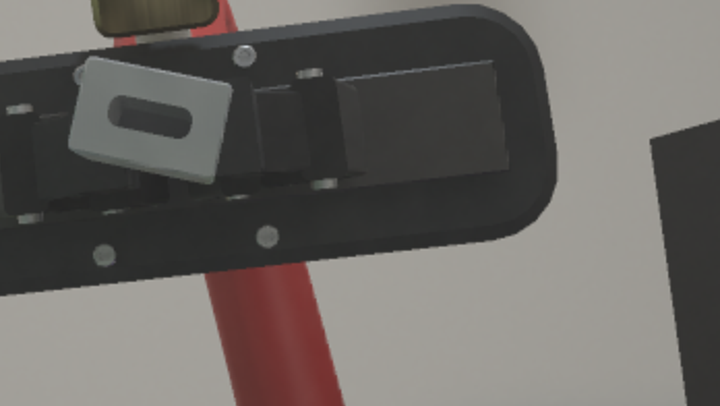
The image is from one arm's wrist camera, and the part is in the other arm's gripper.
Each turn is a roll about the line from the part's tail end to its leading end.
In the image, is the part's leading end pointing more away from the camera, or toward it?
Toward
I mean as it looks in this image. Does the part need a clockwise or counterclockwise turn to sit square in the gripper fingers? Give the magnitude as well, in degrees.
18.6° counterclockwise
